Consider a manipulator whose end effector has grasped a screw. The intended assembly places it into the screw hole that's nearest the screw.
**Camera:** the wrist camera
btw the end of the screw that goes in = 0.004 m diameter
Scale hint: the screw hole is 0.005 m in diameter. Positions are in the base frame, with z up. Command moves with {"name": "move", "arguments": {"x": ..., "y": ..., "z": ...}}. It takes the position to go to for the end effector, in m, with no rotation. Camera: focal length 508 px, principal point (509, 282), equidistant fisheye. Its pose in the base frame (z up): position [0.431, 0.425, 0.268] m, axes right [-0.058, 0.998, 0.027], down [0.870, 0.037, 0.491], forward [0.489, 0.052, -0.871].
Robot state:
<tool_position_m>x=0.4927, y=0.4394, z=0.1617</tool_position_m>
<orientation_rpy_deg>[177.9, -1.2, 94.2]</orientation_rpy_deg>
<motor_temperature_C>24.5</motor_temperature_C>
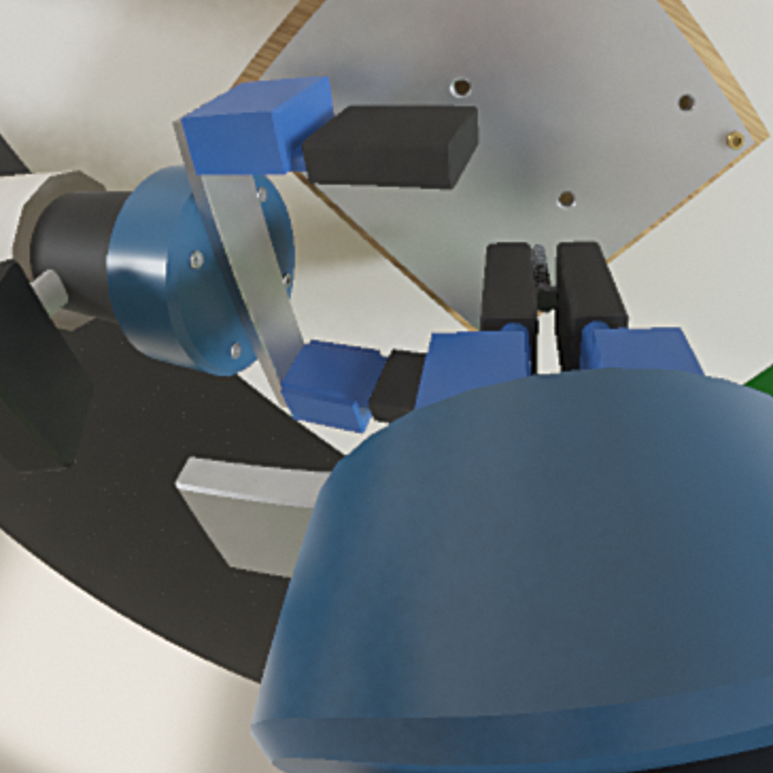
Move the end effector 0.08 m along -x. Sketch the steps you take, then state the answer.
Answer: Now at x=0.4927, y=0.4394, z=0.1617
Move by x=-0.0800, y=0.0000, z=0.0000
x: 0.4927 - 0.0800 = 0.4127
y: 0.4394 + 0.0000 = 0.4394
z: 0.1617 + 0.0000 = 0.1617
Final answer: {"name": "move", "arguments": {"x": 0.4127, "y": 0.4394, "z": 0.1617}}

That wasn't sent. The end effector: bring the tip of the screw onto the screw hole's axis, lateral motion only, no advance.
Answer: {"name": "move", "arguments": {"x": 0.4855, "y": 0.4496, "z": 0.1617}}
